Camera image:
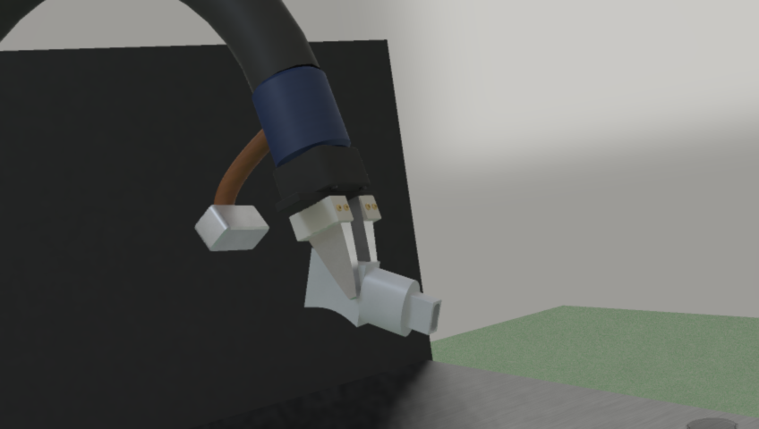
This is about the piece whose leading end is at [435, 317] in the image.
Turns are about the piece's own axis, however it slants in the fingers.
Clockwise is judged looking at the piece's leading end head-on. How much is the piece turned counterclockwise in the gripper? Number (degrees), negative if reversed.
+5
